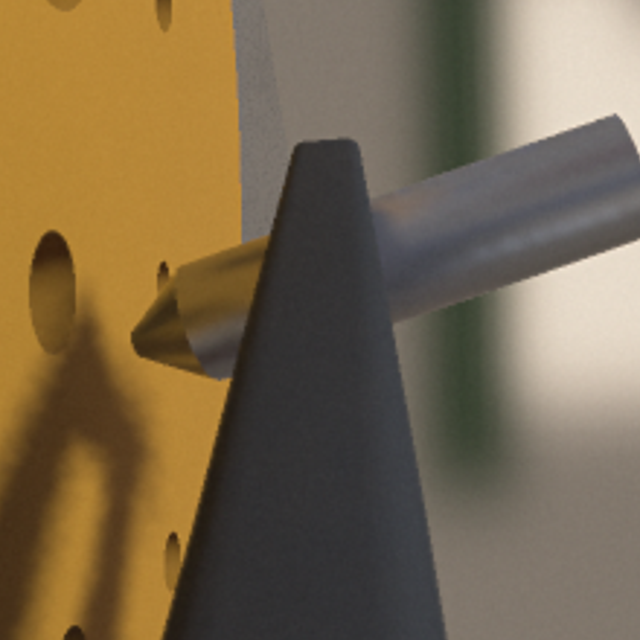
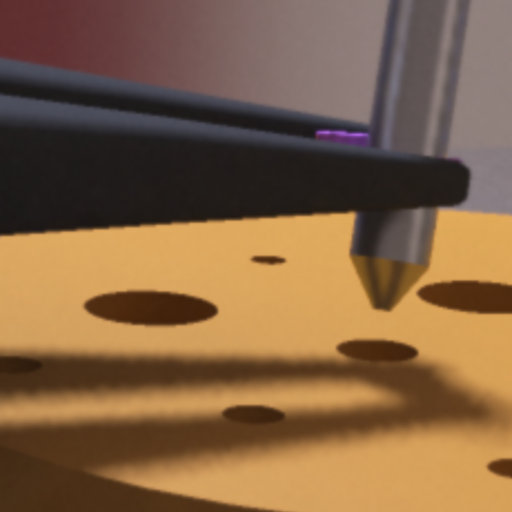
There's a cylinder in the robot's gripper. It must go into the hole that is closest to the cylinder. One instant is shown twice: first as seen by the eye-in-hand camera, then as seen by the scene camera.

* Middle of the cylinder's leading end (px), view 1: [136, 344]
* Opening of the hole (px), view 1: [53, 292]
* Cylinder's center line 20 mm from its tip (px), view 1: [358, 269]
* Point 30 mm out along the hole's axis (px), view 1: [411, 289]
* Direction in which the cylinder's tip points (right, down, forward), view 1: [-0.94, 0.33, 0.14]
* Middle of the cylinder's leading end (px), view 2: [381, 310]
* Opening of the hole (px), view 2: [377, 350]
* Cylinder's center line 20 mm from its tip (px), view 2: [406, 151]
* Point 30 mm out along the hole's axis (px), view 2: [391, 117]
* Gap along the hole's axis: 6.6 mm
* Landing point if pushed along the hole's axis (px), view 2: [378, 361]
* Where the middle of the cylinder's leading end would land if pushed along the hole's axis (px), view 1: [64, 343]
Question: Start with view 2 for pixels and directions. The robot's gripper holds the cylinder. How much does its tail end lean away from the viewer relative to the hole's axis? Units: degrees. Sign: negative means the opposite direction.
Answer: 17
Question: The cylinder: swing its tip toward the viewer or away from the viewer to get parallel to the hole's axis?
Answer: Away
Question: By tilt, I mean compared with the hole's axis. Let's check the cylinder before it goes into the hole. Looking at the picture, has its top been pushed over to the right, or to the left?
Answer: Right
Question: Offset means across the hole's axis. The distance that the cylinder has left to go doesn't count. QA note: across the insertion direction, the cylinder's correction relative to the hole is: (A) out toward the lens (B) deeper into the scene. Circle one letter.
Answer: B
